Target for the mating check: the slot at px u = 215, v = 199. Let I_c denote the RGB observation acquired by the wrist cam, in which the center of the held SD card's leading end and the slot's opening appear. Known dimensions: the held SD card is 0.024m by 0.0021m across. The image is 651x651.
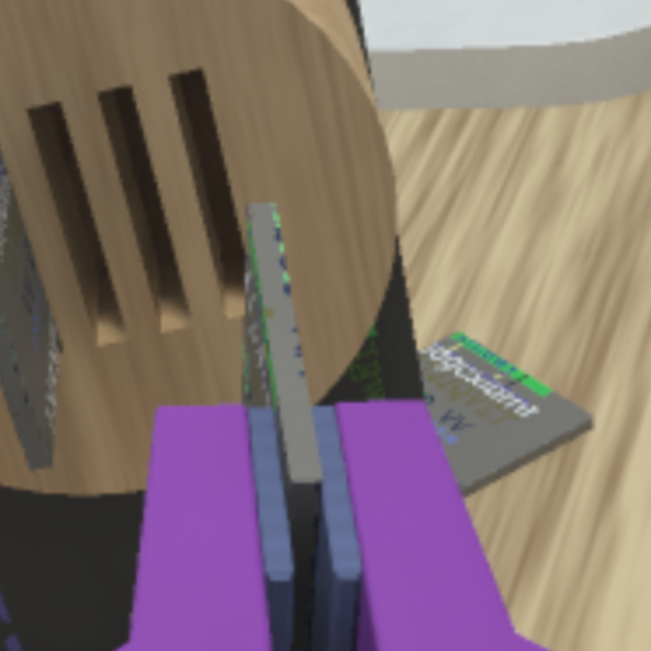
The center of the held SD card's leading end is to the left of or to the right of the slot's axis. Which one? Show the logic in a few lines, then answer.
Leading end at (256, 326), slot at (215, 199)
Gap along the axis ≈ 20.5 mm
Pushed straight in, it lands at (242, 208)
Its miss has a component of 25.5 px right
Scale that way ≈ 11.1 px/mm
Offset = 25.5 / 11.1 = 2.3 mm
=> right
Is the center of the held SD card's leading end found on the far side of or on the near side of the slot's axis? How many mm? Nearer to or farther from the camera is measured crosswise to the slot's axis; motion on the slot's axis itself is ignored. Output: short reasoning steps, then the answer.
Leading end at (256, 326), slot at (215, 199)
Gap along the axis ≈ 20.5 mm
Pushed straight in, it lands at (242, 208)
Its miss has a component of 12.6 px to the far side
Scale that way ≈ 9.94 px/mm
Offset = 12.6 / 9.94 = 1.3 mm
=> far side, 1.3 mm
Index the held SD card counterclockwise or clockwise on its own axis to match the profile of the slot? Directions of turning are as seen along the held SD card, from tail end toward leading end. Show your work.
Across its leading end, its midline runs from (243, 327) to (269, 326)
Matched to the slot, that would run from (243, 329) to (269, 324)
So it's rolled about 12° clockwise
=> counterclockwise
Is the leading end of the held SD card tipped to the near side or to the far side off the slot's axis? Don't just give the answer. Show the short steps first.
If it were straight, the held SD card would be seen about 32° from end-on
It's seen about 38° from end-on
Its tail end leans 38 - 32 = 6° to the far side, so its leading end points to the near side
=> near side
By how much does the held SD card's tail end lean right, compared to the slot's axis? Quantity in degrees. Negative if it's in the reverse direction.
1
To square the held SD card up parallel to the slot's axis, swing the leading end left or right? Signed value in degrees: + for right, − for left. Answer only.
1
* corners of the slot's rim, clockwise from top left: (167, 75), (203, 67), (258, 311), (226, 318)
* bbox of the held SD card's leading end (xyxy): [240, 200, 274, 439]
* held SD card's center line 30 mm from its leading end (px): (295, 589)
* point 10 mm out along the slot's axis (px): (220, 253)
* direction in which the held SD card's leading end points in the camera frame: [-0.03, -0.69, 0.72]
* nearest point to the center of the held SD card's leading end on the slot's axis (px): (226, 317)
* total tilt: 6°
